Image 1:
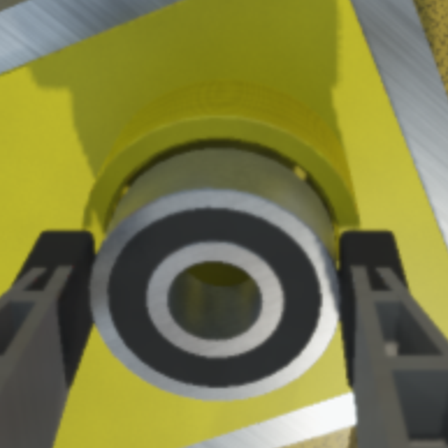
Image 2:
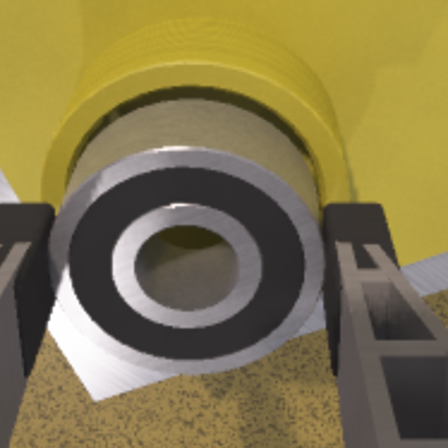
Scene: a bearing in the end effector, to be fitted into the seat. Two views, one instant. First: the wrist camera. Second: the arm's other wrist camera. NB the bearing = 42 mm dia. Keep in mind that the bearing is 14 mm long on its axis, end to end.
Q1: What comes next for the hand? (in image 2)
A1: It's lined up and straight, so slide it straight in.
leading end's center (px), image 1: (222, 250)
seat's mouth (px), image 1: (221, 244)
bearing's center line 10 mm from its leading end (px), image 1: (217, 284)
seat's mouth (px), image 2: (195, 202)
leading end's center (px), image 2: (193, 210)
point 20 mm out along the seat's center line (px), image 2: (185, 285)
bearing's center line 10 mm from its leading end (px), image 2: (189, 249)
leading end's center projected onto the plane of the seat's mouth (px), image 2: (194, 203)
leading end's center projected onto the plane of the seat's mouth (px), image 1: (222, 244)
